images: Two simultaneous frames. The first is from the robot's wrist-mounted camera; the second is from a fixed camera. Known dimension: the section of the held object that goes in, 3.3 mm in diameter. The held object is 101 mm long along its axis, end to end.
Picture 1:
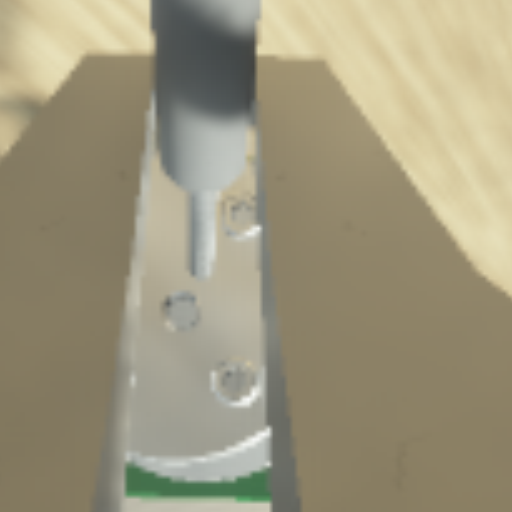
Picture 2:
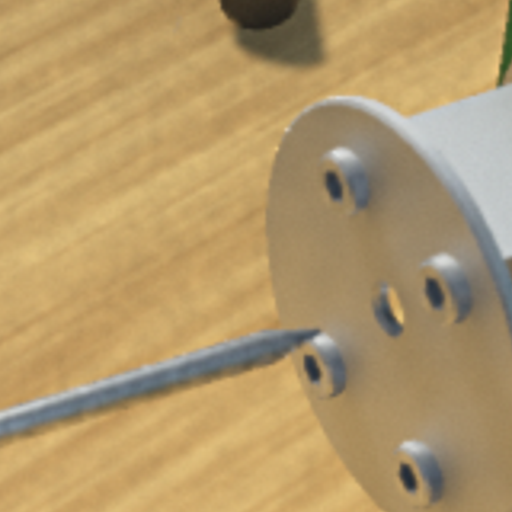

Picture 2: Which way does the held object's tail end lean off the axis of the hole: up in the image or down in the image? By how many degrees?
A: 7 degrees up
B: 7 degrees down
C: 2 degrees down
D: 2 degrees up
D
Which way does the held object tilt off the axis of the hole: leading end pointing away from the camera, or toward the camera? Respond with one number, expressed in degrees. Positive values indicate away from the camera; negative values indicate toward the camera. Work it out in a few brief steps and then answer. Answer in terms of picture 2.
If it were straight, the held object would be seen about 63° from end-on
It's seen about 73° from end-on
Its tail end leans 73 - 63 = 10° away from the camera, so its leading end points toward the camera
Answer: -10
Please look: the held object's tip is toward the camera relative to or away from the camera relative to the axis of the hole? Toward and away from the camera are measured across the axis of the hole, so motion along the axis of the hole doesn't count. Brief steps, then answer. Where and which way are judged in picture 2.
Picture 2: leading end at (320, 331), hole at (387, 308)
Picture 1: leading end at (201, 279), hole at (181, 311)
Let g be the gap along the axis, d the offset away from picture 2's camera, and s the offset downward in picture 2
s ≈ -0.1 mm
In picture 2 it looks 6.5 mm out along the axis: 0.88 g + 0.47 d = 6.5
In picture 1 it looks 4.5 mm across the axis (right is positive): 0.98 d - 0.18 s = 4.5
Solving: g = 4.9 mm, d = 4.6 mm
Answer: Away
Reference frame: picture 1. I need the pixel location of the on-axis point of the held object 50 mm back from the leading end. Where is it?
(203, 110)
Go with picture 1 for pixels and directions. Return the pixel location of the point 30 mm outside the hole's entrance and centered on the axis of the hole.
(141, 254)
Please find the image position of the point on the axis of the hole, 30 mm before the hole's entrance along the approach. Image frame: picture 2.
(104, 407)
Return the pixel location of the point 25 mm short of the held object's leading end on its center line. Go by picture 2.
(69, 407)
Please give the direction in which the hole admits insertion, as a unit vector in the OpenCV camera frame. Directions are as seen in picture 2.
[0.87, -0.29, 0.39]
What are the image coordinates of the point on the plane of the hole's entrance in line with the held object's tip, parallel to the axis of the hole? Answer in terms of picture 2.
(365, 315)
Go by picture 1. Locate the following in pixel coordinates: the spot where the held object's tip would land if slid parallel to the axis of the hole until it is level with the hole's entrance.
(206, 287)
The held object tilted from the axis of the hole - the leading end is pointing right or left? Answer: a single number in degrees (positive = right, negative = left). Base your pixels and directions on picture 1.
-8
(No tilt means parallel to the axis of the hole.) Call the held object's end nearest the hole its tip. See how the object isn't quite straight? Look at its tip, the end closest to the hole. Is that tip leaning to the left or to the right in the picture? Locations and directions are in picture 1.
Left
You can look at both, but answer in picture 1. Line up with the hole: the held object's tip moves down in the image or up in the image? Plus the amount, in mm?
Down, 3.2 mm
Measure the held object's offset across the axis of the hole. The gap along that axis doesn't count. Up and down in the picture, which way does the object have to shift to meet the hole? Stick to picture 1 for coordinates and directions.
Down
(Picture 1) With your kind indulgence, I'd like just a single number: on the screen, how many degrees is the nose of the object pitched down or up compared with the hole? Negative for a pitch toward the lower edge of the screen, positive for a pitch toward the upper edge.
-5°
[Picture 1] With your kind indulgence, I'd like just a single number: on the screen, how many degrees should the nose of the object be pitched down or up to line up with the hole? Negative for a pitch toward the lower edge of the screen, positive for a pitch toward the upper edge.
+5°
